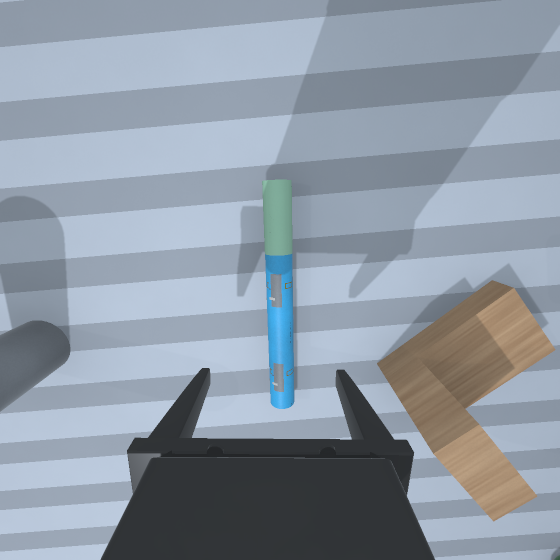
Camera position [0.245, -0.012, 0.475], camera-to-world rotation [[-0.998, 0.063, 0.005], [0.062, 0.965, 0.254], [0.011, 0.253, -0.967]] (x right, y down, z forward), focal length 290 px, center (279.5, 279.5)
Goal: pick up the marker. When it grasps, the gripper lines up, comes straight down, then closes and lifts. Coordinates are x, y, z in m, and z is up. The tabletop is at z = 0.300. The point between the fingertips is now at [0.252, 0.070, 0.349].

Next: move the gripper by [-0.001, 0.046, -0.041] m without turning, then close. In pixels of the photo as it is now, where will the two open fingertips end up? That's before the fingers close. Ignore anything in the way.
[233, 400] and [325, 401]

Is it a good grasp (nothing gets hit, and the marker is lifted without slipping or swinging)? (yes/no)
yes
